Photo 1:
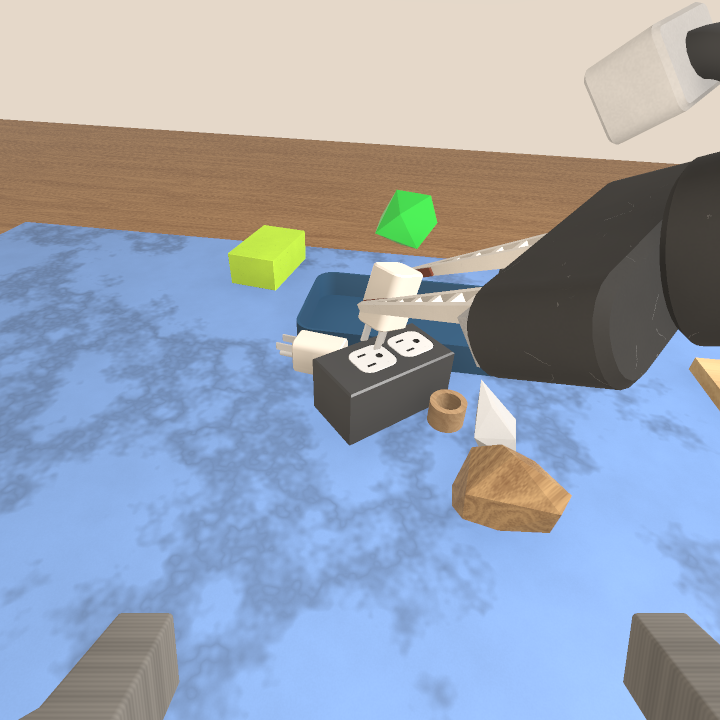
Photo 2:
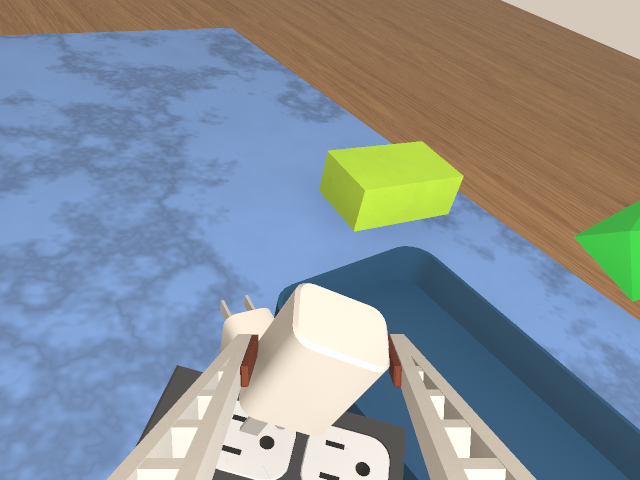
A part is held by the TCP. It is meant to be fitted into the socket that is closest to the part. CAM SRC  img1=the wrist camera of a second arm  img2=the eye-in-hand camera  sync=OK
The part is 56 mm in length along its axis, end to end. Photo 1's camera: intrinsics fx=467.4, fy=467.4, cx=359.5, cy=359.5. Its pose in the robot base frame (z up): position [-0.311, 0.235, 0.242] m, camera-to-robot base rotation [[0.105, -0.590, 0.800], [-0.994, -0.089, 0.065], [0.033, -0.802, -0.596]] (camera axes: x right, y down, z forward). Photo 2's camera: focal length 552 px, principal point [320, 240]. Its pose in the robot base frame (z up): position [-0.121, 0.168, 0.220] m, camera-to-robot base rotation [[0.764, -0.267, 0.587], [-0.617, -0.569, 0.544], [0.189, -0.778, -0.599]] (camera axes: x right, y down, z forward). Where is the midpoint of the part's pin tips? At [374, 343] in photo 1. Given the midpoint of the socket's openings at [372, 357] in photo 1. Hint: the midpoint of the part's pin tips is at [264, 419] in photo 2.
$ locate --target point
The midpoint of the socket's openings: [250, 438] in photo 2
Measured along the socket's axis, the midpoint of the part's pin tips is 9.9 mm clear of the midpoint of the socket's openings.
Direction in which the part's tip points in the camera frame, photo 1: [-0.27, 0.86, 0.43]
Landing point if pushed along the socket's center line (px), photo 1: [374, 355]
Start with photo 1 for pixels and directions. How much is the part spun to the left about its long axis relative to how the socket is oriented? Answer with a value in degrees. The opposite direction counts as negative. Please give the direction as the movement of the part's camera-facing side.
-10
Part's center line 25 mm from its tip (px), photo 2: [296, 380]
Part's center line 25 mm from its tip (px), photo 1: [385, 311]
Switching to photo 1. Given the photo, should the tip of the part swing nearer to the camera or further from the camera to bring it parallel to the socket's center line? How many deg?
11° further
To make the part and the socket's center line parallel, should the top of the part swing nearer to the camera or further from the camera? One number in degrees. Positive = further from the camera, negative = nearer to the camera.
-11
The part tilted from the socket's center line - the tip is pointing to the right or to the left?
Left
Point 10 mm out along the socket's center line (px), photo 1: [373, 346]
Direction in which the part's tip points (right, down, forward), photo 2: [-0.47, 0.67, 0.58]
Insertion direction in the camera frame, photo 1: [-0.03, 0.80, 0.60]
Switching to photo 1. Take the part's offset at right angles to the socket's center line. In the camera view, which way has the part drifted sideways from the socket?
To the right
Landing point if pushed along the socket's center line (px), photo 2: [260, 435]
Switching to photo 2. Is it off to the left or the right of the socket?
right
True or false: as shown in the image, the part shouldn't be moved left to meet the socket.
False
